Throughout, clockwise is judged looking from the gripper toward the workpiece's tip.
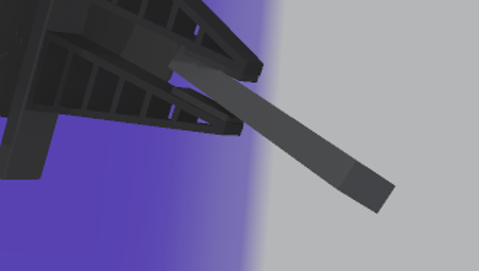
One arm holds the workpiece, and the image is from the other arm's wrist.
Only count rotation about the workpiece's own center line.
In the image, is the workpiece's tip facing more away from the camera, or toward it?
Toward
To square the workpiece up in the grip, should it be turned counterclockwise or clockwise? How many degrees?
18° clockwise
